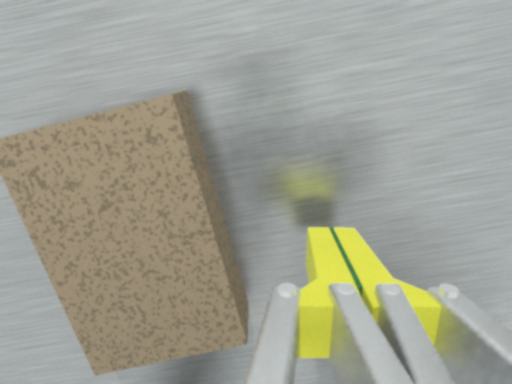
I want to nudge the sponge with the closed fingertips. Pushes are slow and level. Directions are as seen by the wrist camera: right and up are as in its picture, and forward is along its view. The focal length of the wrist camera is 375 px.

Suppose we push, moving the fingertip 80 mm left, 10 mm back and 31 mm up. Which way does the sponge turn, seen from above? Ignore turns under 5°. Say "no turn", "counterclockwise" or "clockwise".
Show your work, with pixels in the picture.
The push goes from (329, 246) to (111, 164).
In the picture, it goes mostly left.
The center of mass is at (139, 236). Projected to the push's height, it's at (136, 241).
The push's line passes above the center of mass.
Pushing left, above the center of mass, turns it counterclockwise.
Answer: counterclockwise
